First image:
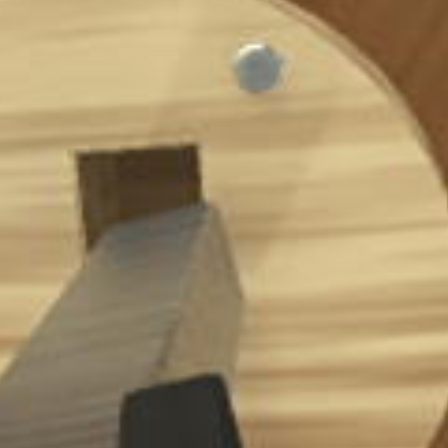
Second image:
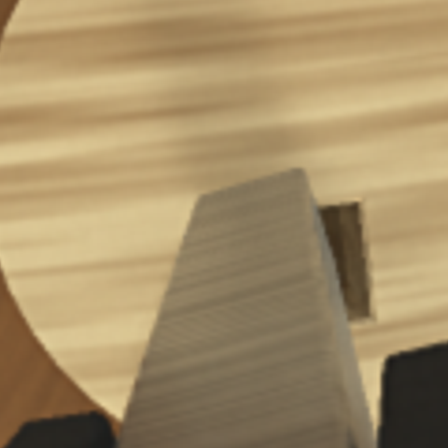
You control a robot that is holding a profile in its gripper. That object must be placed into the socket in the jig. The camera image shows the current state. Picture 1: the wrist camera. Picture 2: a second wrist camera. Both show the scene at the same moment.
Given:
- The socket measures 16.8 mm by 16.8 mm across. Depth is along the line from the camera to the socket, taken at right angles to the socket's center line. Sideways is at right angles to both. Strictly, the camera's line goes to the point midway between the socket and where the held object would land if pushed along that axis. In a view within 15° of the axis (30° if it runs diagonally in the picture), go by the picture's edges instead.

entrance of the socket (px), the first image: [140, 212]
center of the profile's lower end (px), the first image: [176, 267]
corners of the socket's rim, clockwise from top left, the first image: [74, 153], [196, 146], [208, 270], [87, 273]
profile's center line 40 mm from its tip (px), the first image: [128, 387]
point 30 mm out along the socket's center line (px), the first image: [70, 278]
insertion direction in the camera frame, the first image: [0.24, -0.03, 0.97]
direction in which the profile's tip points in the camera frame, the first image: [0.13, -0.02, 0.99]
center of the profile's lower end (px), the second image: [265, 235]
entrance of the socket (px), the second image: [305, 270]
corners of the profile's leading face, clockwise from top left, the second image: [193, 197], [304, 165], [337, 271], [228, 302]
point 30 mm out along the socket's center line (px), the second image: [344, 342]
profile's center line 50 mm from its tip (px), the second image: [263, 382]
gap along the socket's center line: 4.1 mm
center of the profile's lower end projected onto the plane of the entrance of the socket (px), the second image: [262, 228]
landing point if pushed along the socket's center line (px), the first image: [182, 259]

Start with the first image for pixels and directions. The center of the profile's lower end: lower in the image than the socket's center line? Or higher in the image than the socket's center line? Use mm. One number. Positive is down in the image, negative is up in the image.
6.2

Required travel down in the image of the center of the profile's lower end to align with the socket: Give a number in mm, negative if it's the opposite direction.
-6.2

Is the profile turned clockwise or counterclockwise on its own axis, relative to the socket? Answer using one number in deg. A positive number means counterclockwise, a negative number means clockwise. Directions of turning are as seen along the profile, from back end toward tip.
10

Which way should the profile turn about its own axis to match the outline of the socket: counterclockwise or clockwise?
clockwise

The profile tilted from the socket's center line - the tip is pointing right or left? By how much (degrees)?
left, 6 degrees

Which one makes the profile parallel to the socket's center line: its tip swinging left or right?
right
